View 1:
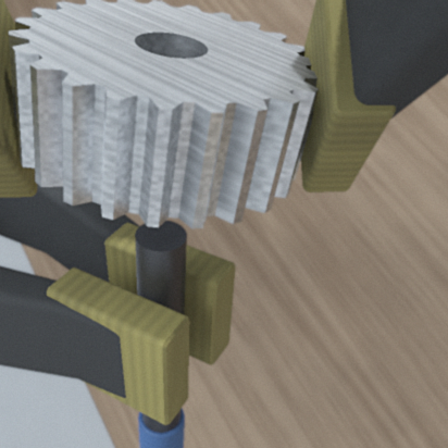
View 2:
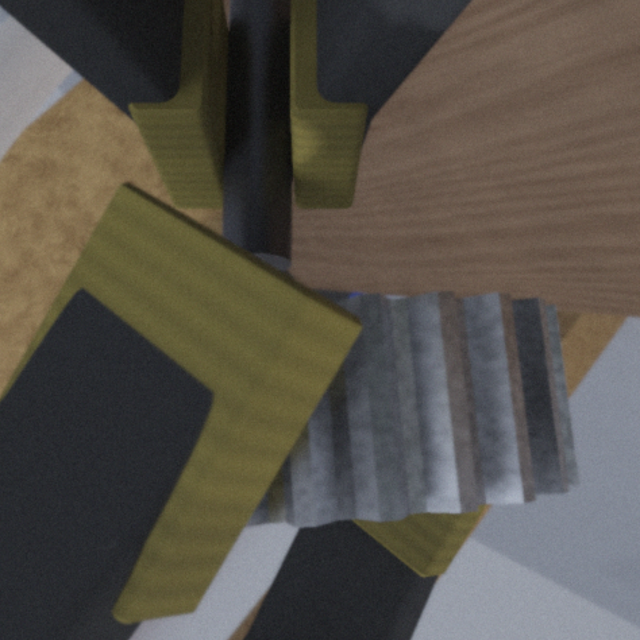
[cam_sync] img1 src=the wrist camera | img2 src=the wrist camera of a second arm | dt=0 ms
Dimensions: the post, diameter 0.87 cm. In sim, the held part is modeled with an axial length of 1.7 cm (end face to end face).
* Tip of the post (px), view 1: [161, 235]
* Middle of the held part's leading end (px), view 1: [160, 148]
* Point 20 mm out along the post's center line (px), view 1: [160, 125]
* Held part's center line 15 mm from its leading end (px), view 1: [169, 60]
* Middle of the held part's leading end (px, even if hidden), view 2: [334, 333]
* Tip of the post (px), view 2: [256, 263]
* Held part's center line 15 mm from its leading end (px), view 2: [345, 470]
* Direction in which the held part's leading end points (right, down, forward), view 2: [-0.08, -0.99, 0.15]
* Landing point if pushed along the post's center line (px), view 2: [334, 248]
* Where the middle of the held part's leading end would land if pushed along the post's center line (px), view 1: [160, 197]
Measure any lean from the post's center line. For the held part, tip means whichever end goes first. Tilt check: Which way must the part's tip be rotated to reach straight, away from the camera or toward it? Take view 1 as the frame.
The tip must be rotated 2° away from the camera.
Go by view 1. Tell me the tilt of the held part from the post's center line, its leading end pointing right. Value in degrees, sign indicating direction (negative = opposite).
-6
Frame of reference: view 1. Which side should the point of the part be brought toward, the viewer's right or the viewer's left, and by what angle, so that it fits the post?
The viewer's right, 6°
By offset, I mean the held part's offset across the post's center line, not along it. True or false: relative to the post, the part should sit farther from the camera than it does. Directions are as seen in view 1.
False
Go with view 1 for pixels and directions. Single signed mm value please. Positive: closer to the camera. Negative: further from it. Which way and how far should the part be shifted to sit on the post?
11.3
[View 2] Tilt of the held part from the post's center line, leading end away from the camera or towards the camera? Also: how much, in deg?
Towards, 4°
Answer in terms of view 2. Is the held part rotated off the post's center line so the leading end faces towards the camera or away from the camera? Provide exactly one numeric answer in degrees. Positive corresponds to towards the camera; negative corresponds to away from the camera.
+4
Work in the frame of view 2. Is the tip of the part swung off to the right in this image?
No.
